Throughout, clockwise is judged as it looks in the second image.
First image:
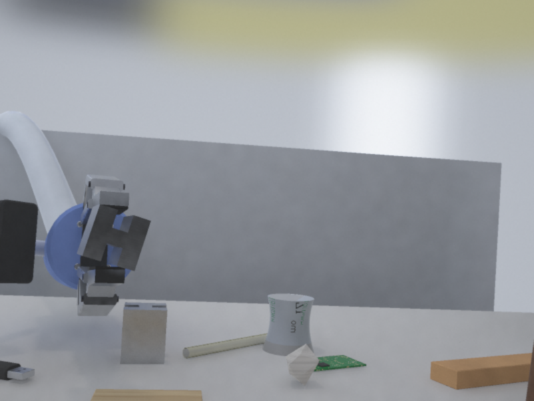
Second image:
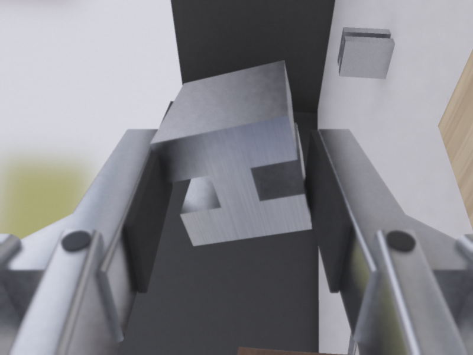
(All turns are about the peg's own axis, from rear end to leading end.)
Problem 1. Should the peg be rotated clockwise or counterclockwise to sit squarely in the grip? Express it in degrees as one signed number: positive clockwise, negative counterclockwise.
14.6
